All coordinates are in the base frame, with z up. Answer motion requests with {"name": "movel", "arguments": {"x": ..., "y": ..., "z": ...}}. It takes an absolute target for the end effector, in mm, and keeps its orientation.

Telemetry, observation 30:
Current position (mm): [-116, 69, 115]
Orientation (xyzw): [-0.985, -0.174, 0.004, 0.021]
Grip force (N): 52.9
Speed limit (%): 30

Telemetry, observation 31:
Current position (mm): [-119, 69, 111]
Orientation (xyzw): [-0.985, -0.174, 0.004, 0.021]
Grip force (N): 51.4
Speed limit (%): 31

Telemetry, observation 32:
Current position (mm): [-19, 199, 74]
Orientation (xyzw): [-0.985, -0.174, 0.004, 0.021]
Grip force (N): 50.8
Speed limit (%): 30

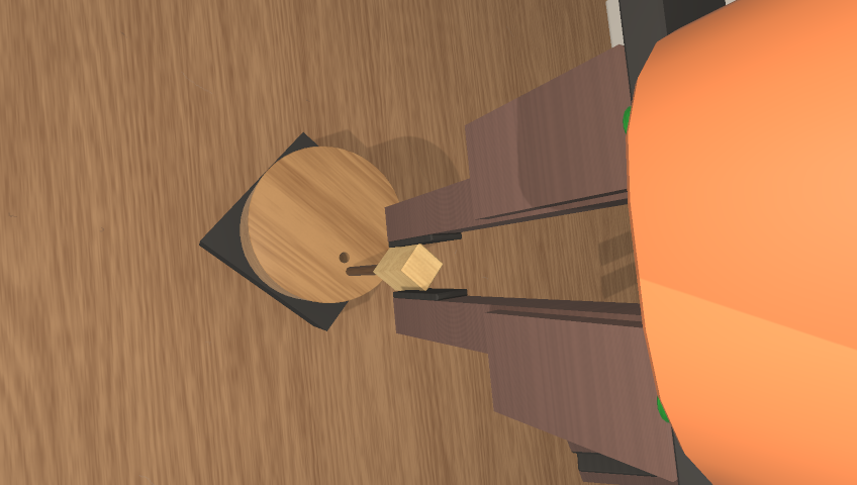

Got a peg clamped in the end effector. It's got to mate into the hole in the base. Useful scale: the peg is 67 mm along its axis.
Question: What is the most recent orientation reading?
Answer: [-0.985, -0.174, 0.004, 0.021]
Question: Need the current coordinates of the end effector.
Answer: [-19, 199, 74]
